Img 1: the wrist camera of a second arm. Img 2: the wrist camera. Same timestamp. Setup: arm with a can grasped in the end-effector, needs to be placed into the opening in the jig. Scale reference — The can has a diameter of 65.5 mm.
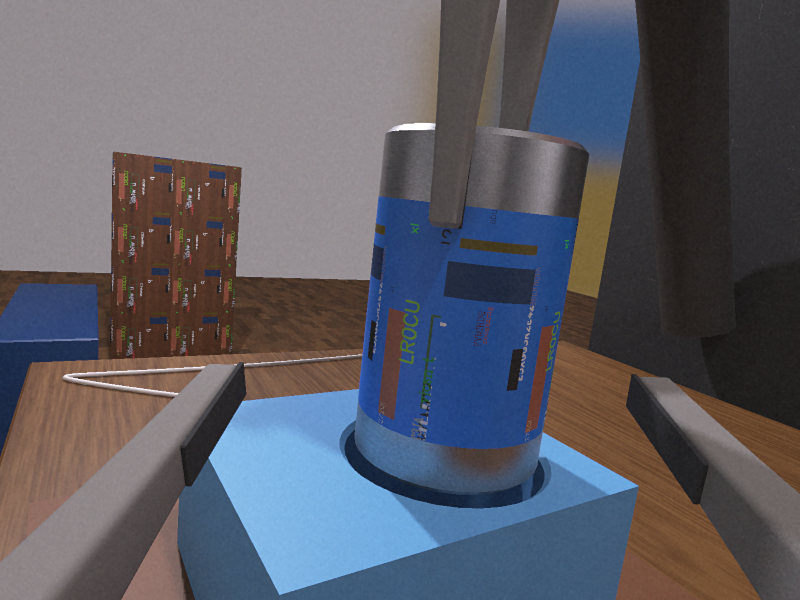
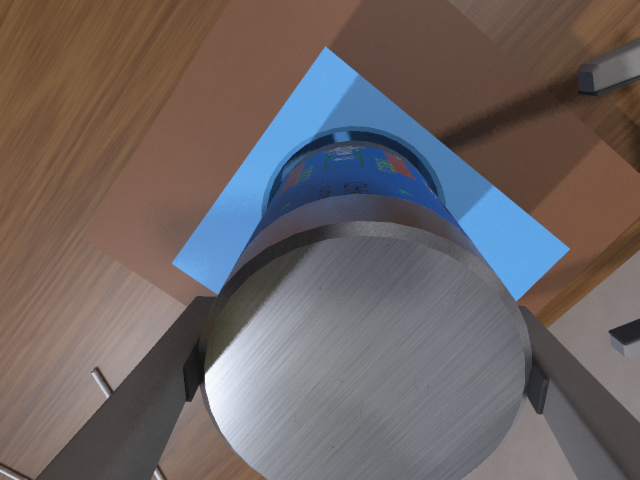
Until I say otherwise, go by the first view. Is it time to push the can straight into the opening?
Yes. It's lined up and straight, so push it straight in.
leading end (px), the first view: (444,448)
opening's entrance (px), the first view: (444,449)
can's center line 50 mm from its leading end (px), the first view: (462,314)
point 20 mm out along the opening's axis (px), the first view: (451,396)
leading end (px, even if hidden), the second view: (353,220)
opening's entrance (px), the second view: (353,220)
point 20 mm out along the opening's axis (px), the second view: (354,236)
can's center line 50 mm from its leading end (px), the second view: (355,268)
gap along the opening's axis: 0.1 mm
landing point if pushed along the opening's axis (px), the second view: (353,220)
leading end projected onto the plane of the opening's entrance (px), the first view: (444,449)
